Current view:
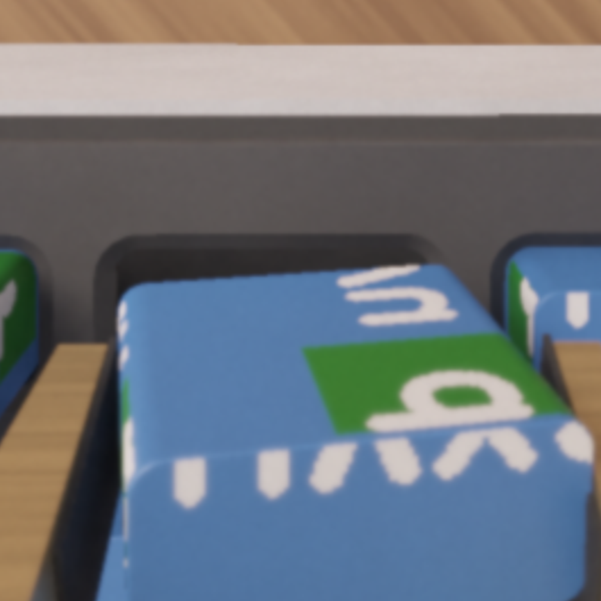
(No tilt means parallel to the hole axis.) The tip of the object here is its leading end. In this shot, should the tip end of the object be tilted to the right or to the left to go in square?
It should be tilted to the right.

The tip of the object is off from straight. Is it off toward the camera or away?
toward

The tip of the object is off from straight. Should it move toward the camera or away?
away

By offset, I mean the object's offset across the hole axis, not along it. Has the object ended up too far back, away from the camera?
No

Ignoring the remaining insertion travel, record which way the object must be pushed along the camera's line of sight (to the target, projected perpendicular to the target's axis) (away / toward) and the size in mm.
Away, 1.7 mm

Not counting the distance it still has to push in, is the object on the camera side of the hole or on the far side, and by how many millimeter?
On the camera side, 1.7 mm.

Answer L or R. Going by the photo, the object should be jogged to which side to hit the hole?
L
